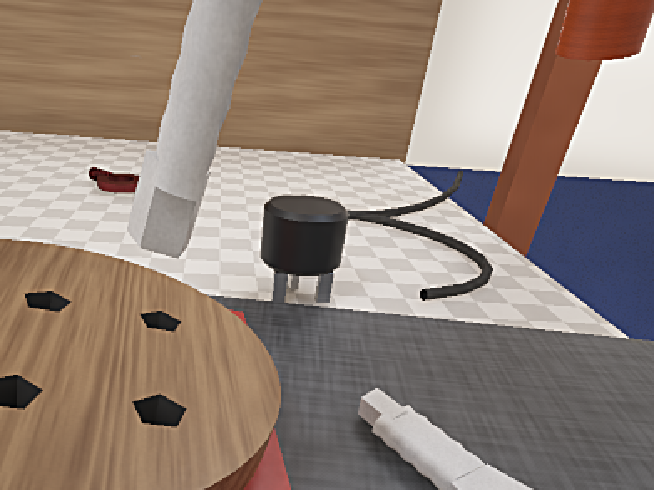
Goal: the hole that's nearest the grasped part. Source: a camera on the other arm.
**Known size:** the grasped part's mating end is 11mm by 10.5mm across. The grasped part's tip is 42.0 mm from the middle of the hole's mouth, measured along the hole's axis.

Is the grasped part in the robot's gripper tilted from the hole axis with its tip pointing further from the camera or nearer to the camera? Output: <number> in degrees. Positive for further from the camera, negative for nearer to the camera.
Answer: -1

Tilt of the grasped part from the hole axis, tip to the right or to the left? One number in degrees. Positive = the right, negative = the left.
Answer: -5

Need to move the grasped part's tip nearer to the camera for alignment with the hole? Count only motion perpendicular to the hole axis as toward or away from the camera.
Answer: No

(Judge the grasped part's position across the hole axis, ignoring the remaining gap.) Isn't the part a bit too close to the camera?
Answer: Yes
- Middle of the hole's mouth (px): x=159, y=410
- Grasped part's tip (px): x=157, y=244
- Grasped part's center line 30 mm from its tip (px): x=210, y=52
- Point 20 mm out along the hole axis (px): x=175, y=337
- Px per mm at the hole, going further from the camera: 2.6
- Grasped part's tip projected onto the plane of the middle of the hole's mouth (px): x=126, y=425
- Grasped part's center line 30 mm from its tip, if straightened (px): x=192, y=45
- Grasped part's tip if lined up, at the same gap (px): x=197, y=239
